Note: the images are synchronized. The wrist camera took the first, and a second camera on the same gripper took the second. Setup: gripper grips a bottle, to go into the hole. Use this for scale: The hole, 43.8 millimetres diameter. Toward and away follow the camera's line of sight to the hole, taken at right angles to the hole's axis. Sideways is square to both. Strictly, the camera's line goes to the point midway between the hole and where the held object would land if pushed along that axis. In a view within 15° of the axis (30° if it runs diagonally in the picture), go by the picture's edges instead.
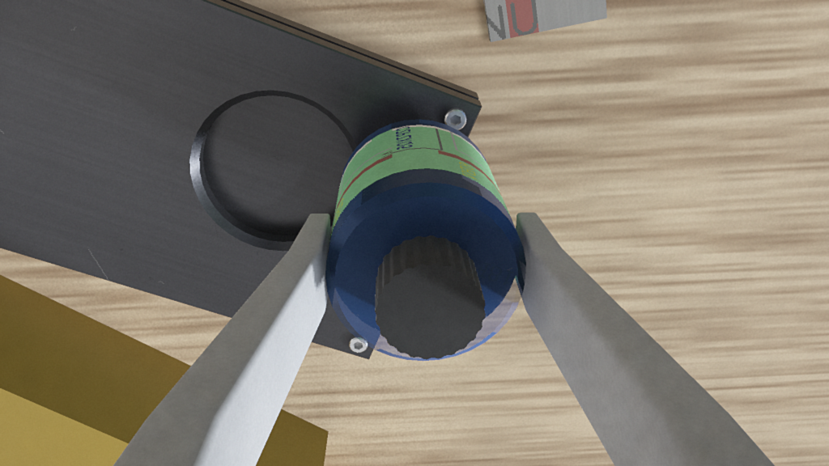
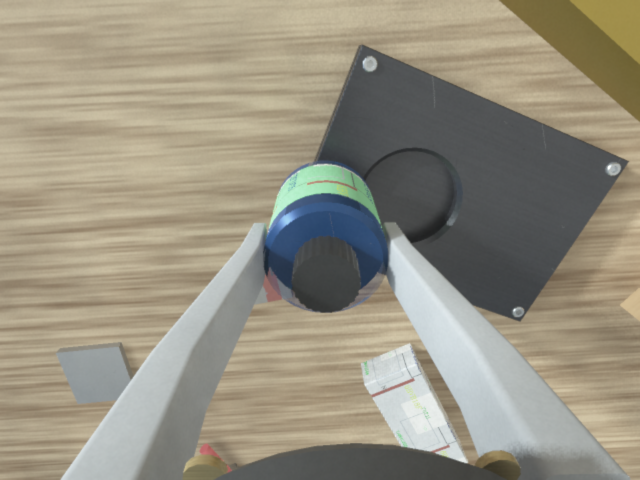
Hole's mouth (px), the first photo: [277, 175]
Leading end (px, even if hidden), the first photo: [416, 191]
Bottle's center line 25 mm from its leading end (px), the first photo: [420, 229]
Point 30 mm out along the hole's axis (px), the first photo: [256, 222]
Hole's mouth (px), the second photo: [409, 200]
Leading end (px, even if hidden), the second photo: [324, 205]
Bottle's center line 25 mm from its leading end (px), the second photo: [325, 230]
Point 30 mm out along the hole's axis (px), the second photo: [426, 225]
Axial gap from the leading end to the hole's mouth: 9.3 mm
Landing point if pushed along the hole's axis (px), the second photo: [323, 198]
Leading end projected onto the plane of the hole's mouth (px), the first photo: [415, 178]

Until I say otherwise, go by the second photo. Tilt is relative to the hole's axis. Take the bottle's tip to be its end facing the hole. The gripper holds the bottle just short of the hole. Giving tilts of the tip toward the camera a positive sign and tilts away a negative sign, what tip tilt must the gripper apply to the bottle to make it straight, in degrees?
-2°

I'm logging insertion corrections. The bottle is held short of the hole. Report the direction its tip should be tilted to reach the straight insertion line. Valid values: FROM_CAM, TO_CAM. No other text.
FROM_CAM

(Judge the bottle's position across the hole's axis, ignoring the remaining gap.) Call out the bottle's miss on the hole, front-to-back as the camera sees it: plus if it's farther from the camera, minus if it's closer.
-15.9 mm

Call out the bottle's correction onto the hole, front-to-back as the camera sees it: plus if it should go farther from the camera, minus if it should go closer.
+15.9 mm

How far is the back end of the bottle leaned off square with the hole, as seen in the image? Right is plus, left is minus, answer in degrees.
-2°

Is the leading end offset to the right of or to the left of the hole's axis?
Left
